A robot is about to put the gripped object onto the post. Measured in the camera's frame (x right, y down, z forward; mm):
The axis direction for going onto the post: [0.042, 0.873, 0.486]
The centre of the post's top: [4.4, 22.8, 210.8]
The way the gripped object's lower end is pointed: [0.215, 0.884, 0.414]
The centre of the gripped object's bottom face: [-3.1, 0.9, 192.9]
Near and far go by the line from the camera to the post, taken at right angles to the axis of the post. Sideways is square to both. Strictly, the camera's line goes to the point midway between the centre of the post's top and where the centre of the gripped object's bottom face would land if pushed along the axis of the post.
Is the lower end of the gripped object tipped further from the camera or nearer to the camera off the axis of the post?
nearer
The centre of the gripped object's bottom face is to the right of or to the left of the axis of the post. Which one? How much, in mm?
6 mm left
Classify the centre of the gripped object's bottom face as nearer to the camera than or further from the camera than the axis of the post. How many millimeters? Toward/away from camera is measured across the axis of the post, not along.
5 mm nearer
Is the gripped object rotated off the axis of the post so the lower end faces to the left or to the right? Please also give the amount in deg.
9.9° right
